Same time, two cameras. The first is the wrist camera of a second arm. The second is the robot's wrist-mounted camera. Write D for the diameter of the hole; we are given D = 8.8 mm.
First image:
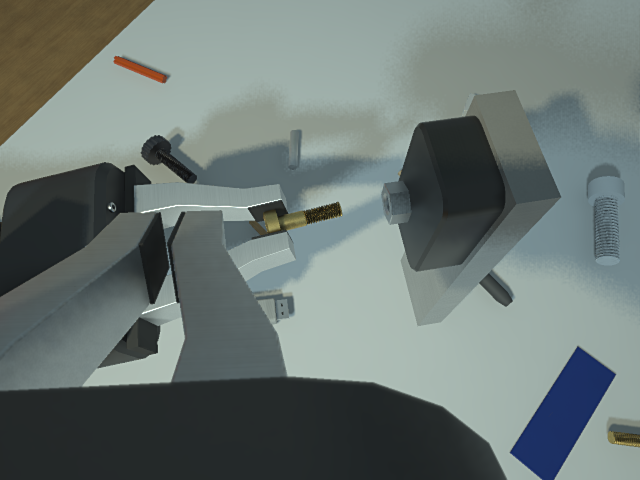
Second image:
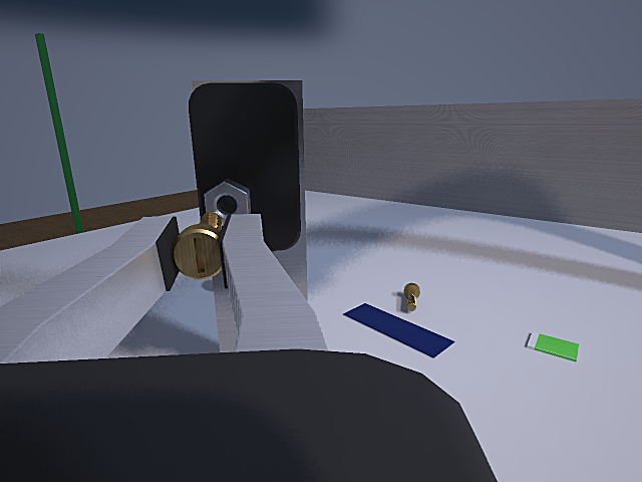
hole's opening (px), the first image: (386, 204)
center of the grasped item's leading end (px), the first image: (340, 209)
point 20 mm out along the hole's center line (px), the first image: (346, 210)
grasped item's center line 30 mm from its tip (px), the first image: (281, 223)
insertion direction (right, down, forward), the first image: [0.99, -0.15, 0.08]
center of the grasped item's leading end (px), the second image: (212, 221)
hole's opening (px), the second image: (226, 205)
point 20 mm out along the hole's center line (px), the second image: (217, 217)
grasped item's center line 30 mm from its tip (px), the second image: (202, 247)
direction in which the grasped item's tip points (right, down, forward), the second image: [-0.17, -0.30, 0.94]
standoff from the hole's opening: 2.28 cm
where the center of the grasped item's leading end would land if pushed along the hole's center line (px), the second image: (222, 207)
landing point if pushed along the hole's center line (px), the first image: (385, 202)
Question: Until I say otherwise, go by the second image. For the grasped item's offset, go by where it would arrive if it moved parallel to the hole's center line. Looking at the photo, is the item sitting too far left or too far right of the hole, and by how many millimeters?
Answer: Too far left, 1.6 mm
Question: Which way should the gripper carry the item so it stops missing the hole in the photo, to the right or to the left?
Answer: It should carry it to the right.
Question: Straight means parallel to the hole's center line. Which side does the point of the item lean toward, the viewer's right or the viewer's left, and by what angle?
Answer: The viewer's left, 6°
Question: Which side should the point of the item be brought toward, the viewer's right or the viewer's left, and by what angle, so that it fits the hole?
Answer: The viewer's right, 6°
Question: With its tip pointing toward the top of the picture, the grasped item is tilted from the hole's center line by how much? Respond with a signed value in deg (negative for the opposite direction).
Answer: 0
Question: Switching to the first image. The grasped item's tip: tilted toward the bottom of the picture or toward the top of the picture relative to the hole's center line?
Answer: up
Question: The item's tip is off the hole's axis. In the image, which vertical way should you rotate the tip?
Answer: Down
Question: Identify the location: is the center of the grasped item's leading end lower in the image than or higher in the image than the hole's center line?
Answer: higher
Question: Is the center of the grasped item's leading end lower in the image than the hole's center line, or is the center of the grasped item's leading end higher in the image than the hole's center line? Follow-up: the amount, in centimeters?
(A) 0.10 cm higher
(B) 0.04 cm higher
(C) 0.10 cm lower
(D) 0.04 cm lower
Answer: A
